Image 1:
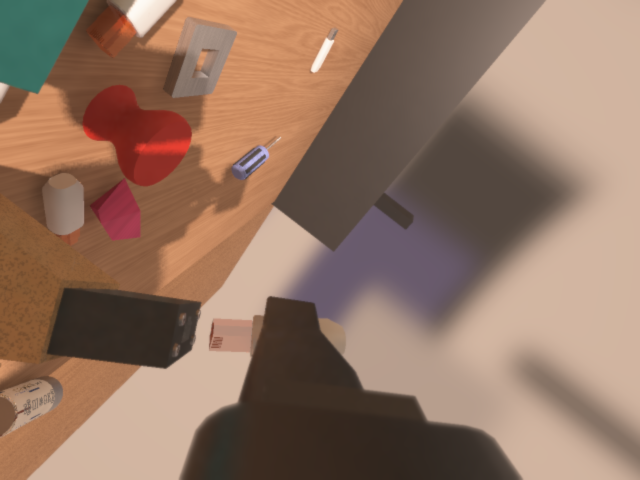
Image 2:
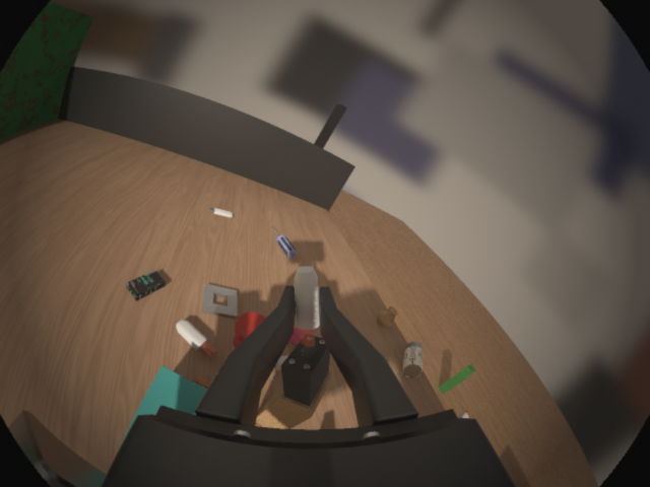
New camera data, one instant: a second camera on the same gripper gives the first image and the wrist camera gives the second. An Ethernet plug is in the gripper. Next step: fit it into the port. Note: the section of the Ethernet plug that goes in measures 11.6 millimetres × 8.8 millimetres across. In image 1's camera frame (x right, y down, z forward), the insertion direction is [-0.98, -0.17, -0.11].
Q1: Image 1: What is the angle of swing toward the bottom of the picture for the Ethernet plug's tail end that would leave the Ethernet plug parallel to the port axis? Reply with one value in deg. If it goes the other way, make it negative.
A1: 5
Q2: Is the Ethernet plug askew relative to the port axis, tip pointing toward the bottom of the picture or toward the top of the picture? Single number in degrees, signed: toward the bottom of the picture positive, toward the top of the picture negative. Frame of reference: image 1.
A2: 5
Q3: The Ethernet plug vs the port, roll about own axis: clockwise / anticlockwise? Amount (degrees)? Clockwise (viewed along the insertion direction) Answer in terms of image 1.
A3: 24° anticlockwise
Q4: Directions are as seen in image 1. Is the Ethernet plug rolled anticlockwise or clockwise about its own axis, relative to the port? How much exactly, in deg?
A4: 24° anticlockwise
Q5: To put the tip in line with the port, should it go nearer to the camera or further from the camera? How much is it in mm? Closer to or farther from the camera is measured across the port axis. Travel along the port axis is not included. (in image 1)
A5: 0.1 mm nearer
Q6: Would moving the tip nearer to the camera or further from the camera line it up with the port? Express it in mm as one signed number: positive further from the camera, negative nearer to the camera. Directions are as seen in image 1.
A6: -0.1
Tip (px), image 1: [211, 334]
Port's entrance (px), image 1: [187, 331]
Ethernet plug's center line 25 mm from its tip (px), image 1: [277, 337]
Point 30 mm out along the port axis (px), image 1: [266, 342]
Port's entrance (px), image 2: [309, 351]
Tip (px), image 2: [309, 341]
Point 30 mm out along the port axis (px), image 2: [310, 316]
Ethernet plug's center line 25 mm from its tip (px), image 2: [307, 309]
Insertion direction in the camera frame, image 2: [-0.05, 0.96, 0.26]
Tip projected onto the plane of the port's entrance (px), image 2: [309, 351]
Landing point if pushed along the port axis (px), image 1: [187, 331]
